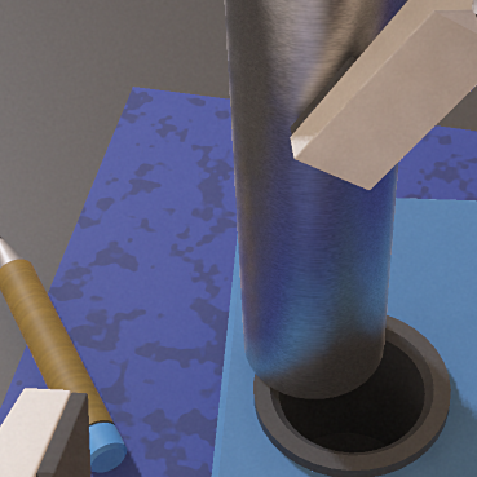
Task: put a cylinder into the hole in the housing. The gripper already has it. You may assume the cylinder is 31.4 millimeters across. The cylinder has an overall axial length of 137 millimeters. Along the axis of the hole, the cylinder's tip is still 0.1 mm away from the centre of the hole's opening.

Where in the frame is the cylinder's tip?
[313, 341]
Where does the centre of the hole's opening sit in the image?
[351, 385]
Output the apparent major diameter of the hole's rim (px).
147
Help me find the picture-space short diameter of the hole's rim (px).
119
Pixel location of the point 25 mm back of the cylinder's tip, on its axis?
[314, 269]
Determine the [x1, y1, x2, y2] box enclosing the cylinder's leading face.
[244, 287, 383, 399]
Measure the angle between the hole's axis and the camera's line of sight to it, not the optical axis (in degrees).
35
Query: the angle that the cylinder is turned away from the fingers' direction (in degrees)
35
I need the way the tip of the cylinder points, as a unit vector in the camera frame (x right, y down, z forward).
[0.02, 0.64, 0.76]
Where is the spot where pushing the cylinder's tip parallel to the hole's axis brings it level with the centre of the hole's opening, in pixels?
[313, 341]
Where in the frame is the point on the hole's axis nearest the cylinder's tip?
[351, 385]
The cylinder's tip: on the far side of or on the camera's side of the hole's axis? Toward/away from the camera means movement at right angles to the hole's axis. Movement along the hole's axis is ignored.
Far side
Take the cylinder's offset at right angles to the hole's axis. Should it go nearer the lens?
Yes
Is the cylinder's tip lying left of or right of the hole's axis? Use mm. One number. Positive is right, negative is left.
-9
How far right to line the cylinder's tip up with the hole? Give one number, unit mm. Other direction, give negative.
9
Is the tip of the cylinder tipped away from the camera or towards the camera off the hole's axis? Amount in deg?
0°
